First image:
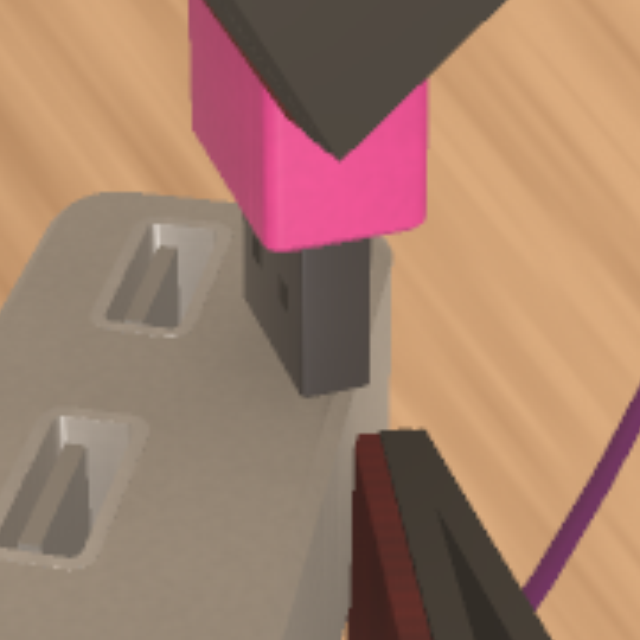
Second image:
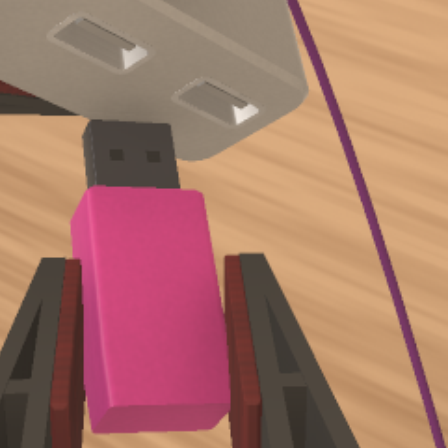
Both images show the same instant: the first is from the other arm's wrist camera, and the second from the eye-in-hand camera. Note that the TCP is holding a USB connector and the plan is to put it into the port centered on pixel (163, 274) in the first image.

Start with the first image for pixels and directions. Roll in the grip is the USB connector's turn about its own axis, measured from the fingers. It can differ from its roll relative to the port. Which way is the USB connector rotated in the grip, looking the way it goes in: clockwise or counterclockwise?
clockwise
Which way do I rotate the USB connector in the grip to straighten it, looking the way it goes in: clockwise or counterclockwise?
counterclockwise
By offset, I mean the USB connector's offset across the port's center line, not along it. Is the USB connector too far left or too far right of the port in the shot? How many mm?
Right, 9 mm
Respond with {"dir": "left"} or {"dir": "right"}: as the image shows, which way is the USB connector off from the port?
{"dir": "right"}
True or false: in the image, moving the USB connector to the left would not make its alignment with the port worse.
True
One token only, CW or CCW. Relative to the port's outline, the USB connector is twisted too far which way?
CCW
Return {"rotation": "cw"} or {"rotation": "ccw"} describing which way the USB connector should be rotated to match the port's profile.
{"rotation": "cw"}
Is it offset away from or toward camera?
Toward
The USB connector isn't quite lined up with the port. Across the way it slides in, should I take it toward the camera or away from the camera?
away
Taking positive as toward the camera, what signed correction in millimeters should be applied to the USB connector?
-10 mm
